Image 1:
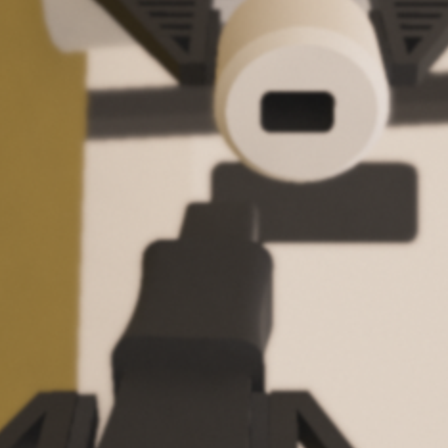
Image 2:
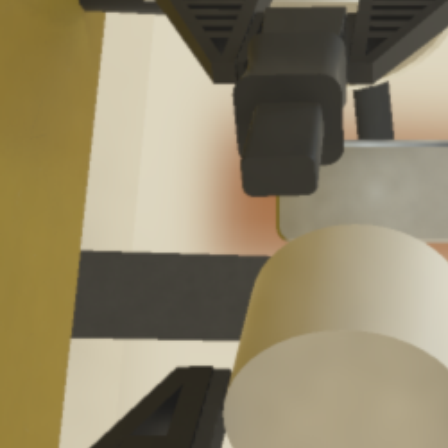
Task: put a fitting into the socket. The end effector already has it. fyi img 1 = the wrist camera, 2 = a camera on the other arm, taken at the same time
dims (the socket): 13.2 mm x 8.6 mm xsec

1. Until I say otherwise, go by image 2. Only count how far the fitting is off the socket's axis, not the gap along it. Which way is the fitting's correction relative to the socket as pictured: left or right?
Right
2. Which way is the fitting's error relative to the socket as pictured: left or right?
Left
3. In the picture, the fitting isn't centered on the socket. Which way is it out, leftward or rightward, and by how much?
Leftward, 15.0 mm
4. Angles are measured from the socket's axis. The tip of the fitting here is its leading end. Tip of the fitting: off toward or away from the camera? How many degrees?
Toward, 6°
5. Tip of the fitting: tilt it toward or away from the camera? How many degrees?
Away, 6°
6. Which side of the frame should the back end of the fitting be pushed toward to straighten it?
Right
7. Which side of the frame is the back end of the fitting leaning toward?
Left
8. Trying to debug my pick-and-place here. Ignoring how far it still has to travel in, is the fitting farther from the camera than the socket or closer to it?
Closer
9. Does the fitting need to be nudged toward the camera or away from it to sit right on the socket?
Away from it
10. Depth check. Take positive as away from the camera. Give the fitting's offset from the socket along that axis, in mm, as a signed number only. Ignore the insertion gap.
-7.8
